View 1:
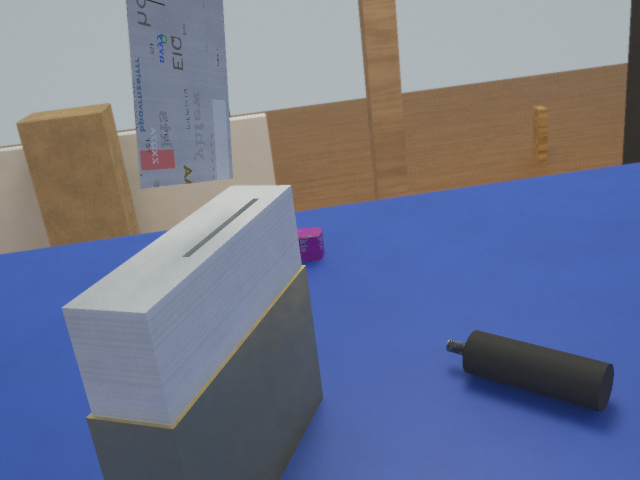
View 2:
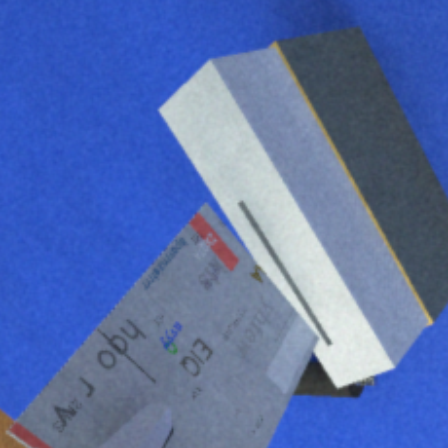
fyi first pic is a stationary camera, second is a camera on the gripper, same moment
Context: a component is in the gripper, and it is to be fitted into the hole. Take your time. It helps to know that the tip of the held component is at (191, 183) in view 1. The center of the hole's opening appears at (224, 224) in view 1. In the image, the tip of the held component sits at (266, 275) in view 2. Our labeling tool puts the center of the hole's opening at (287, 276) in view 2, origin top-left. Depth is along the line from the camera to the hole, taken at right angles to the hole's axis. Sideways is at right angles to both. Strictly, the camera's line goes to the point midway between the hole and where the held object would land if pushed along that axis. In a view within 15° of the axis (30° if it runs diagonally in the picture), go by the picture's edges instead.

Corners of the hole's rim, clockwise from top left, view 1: (181, 256), (253, 198), (259, 198), (189, 256)
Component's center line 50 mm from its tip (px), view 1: (181, 29)
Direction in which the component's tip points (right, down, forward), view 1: [0.04, 0.99, 0.14]
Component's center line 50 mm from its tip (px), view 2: (192, 391)
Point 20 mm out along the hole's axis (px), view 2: (254, 301)
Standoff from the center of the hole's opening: 16.6 mm
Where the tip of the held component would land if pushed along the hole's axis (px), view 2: (293, 256)
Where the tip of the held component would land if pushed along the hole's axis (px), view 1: (200, 229)
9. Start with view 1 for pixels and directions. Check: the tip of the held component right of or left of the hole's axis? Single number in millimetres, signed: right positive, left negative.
-8.4
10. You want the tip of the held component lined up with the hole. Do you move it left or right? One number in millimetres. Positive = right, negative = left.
8.4
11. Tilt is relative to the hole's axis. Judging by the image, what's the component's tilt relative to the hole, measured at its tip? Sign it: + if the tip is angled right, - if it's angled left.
-7°
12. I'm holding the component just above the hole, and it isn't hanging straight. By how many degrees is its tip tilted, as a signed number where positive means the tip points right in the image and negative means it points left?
-7°
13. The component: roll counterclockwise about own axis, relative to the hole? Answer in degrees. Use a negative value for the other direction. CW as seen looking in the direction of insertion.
-3
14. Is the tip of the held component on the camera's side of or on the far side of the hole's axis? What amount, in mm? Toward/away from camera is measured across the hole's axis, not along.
Camera's side, 0.6 mm
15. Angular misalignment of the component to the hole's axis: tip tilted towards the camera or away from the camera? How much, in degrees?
Towards, 13 degrees
